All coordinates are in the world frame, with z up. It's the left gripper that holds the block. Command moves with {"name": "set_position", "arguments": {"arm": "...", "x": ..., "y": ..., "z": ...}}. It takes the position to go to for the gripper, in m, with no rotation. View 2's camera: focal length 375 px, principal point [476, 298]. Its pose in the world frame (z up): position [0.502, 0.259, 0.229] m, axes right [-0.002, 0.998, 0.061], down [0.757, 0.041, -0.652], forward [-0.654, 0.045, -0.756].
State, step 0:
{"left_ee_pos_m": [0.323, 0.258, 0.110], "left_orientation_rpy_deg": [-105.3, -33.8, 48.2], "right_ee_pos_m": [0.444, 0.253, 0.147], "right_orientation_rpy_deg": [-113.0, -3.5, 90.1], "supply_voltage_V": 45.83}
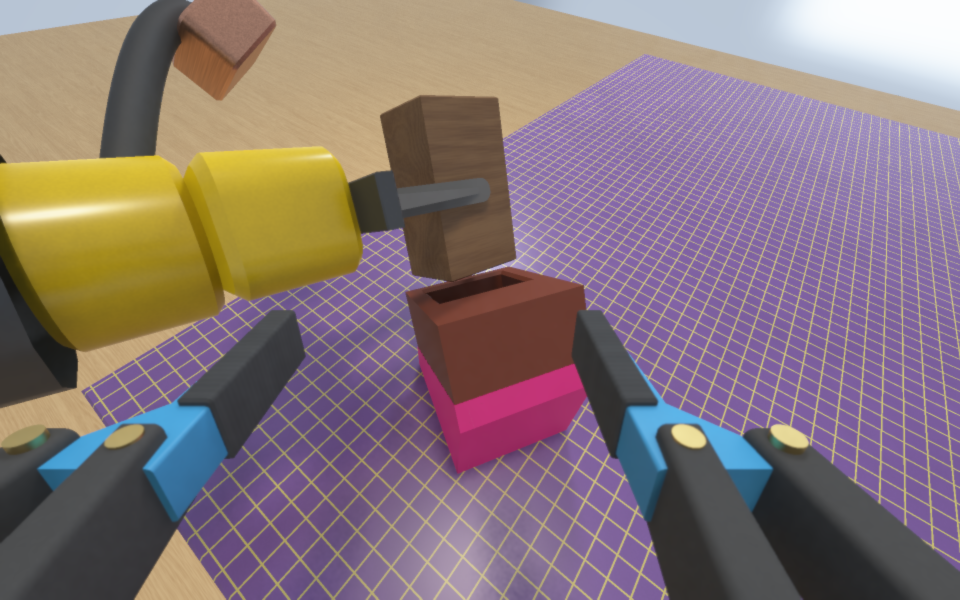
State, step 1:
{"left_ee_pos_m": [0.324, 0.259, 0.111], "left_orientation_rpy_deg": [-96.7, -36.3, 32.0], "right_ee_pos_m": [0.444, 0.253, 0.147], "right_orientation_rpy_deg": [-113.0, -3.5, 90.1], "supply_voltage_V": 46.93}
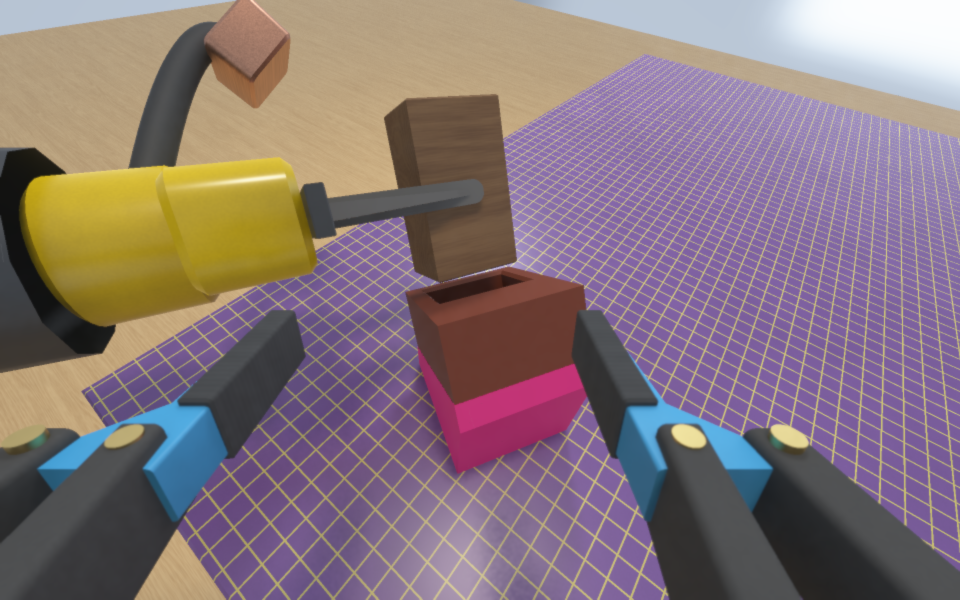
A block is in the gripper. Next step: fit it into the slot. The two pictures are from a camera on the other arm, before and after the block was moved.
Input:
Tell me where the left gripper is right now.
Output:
[0.324, 0.259, 0.111]
